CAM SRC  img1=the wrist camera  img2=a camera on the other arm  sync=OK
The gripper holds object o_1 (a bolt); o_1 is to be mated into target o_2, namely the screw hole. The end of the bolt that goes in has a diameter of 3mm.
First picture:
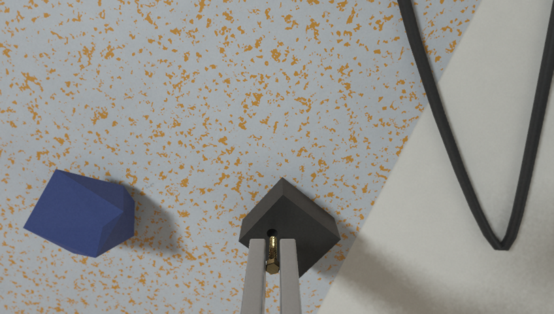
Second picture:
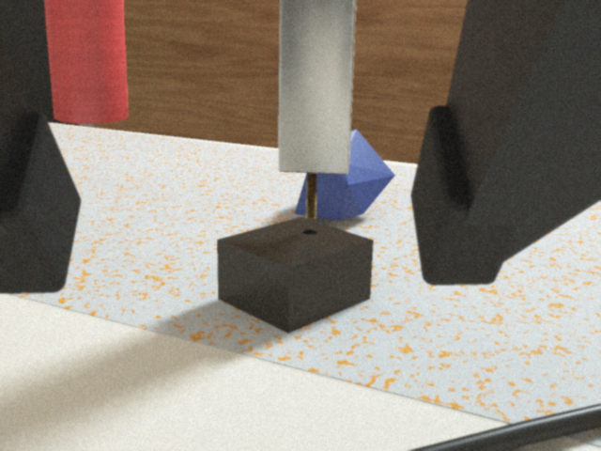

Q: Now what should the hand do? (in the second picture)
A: It's lined up and straight, so slide it straight in.
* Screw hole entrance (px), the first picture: (272, 233)
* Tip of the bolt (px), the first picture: (273, 239)
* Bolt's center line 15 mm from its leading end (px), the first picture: (272, 263)
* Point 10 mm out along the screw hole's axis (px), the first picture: (271, 248)
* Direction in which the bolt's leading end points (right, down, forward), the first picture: [0.00, -0.34, 0.94]
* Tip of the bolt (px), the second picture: (310, 217)
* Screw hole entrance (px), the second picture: (309, 231)
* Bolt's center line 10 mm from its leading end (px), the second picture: (311, 182)
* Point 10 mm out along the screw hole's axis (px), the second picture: (310, 197)
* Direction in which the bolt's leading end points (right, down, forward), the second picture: [-0.02, 0.95, 0.31]
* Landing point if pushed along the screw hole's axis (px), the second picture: (310, 232)
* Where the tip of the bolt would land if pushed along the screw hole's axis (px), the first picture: (273, 233)
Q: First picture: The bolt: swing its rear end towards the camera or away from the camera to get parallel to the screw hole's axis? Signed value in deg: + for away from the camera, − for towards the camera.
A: 0.1
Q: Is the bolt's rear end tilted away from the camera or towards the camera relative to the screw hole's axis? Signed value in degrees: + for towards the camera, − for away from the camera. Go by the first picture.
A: 0.1
